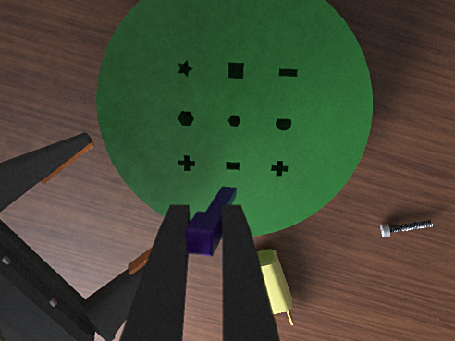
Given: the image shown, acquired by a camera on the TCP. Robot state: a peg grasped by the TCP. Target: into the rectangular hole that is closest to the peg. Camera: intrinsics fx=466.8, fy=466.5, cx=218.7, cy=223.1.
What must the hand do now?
Swing the peg's tail end 7° right and 9° to the far side, pivoting on its tip. Move the peg 8.5 mm to the far side. Then slide it straight in.
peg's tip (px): [229, 190]
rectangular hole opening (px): [232, 165]
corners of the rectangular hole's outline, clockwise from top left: [226, 162], [239, 162], [239, 169], [226, 168]
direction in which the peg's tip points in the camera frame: [0.19, -0.35, 0.92]
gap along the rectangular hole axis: 48.4 mm
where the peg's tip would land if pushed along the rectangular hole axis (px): [236, 152]
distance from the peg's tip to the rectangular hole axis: 8.5 mm
